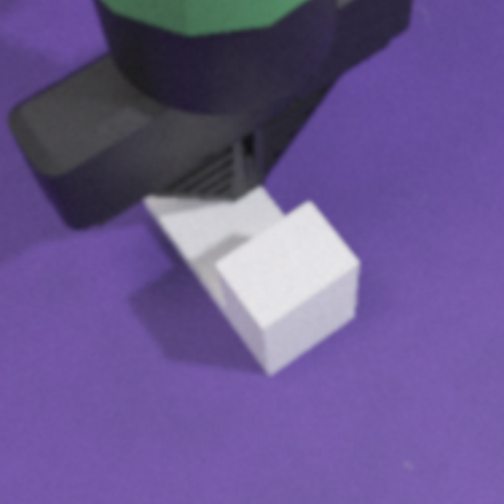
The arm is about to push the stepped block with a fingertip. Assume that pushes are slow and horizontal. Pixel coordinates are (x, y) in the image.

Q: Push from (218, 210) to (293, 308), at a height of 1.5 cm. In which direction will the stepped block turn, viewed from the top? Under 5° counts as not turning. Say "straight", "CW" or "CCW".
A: straight
